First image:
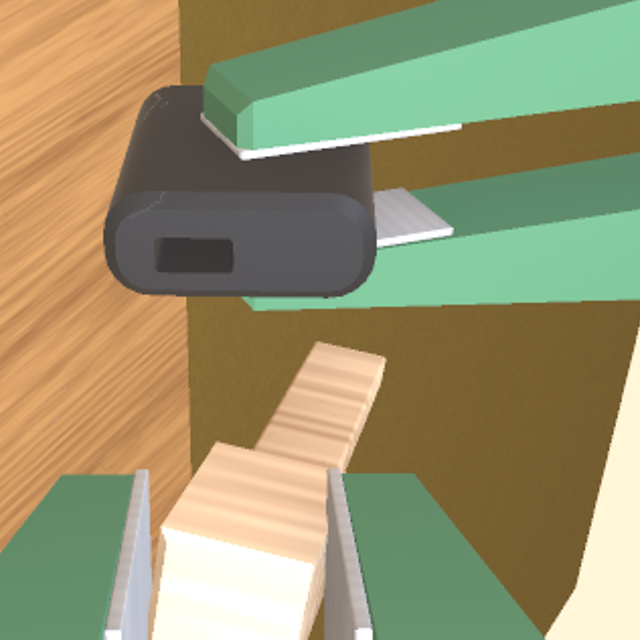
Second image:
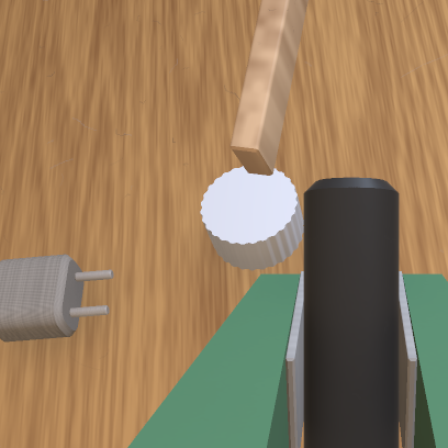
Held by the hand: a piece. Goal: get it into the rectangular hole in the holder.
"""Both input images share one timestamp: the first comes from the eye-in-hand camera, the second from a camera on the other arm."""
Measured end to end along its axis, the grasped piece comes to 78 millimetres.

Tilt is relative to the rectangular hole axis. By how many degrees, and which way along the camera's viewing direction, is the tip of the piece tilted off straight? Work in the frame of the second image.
9° toward the camera

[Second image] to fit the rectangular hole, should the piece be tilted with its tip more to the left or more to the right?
right

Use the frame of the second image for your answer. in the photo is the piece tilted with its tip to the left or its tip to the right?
left

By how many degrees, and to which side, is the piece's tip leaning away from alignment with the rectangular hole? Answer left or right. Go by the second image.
11 degrees, left

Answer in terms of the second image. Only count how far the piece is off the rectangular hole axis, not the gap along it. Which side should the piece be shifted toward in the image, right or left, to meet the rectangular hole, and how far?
Right, 16.4 mm

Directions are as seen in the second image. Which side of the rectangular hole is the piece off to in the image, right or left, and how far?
Left, 16.4 mm

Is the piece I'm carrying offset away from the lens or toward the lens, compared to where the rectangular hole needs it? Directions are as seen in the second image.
It's offset toward the lens.

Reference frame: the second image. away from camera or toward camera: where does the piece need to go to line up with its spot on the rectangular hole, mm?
away from camera, 20.9 mm

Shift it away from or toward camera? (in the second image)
Away
